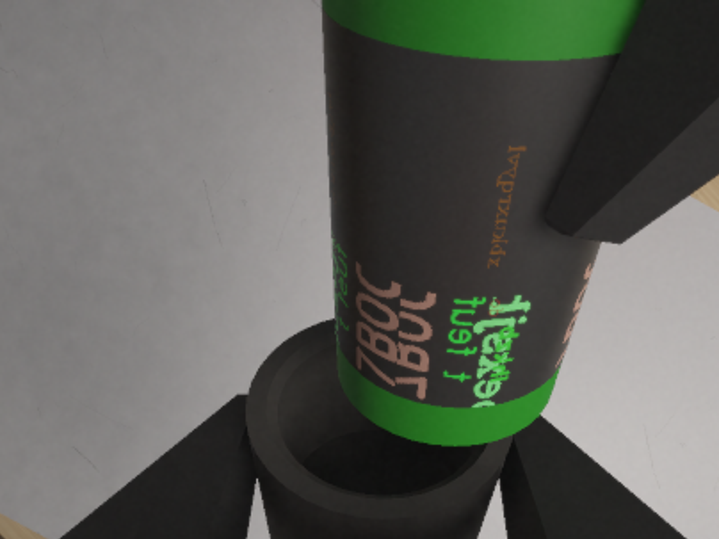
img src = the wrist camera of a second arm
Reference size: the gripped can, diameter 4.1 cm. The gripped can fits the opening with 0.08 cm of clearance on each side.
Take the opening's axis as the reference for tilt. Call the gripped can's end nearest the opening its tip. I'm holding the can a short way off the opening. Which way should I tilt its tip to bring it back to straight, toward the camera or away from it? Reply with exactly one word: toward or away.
away
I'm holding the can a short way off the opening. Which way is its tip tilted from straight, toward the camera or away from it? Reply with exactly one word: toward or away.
toward
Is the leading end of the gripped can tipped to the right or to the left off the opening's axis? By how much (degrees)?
2° right
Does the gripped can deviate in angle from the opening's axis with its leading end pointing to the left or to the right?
Right
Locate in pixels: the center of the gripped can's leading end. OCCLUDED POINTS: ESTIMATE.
[443, 371]
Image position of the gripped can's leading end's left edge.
[349, 362]
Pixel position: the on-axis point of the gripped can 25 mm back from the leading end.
[459, 258]
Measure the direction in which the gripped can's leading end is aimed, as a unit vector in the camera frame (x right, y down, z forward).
[-0.02, 0.67, 0.74]
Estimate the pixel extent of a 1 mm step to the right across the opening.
4.9
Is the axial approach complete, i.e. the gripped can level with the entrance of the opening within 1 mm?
No
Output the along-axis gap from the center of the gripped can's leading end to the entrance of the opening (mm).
10.0
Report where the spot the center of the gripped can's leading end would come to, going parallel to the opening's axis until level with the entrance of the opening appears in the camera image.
[437, 405]
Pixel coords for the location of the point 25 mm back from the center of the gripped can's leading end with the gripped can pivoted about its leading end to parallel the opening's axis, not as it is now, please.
[463, 263]
